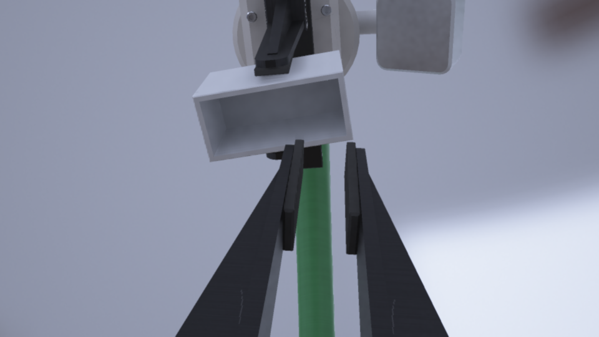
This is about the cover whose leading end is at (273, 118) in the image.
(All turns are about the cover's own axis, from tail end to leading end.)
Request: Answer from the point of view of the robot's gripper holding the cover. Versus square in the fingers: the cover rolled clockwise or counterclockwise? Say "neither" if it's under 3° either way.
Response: clockwise
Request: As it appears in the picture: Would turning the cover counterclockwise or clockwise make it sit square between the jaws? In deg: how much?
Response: clockwise, 5°
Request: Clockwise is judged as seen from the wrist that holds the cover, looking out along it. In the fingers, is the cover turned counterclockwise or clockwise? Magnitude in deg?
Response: clockwise, 5°
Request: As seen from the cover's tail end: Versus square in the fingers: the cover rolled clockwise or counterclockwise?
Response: clockwise
